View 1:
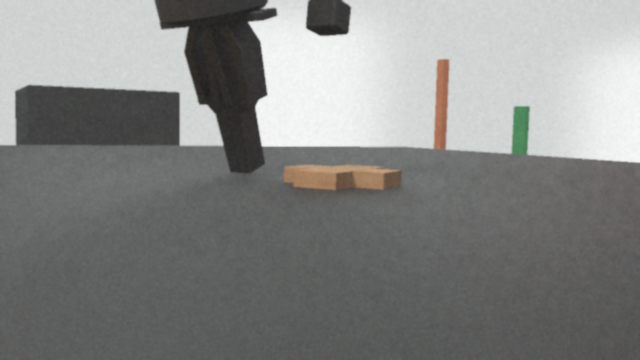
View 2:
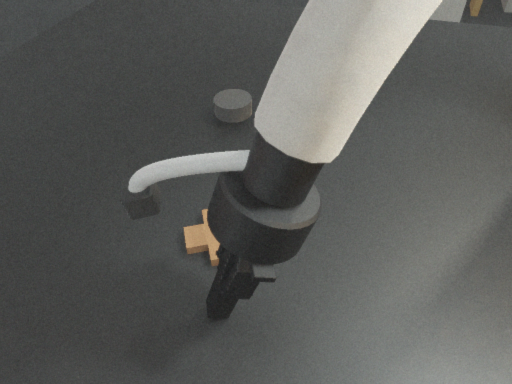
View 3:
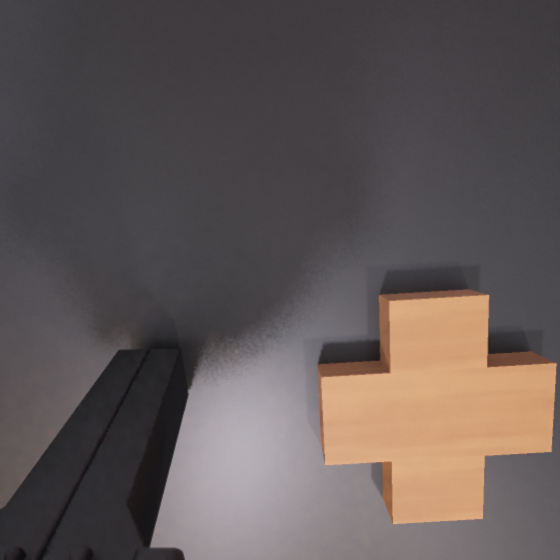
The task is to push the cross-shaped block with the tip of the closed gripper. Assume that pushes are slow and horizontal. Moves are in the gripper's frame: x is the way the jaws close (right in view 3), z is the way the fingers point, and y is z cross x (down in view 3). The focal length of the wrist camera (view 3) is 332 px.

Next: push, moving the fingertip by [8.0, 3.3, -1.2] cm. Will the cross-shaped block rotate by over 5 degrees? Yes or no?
Yes

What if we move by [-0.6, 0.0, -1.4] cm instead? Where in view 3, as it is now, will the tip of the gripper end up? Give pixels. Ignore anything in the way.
[115, 409]

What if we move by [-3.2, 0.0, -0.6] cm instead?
[45, 387]
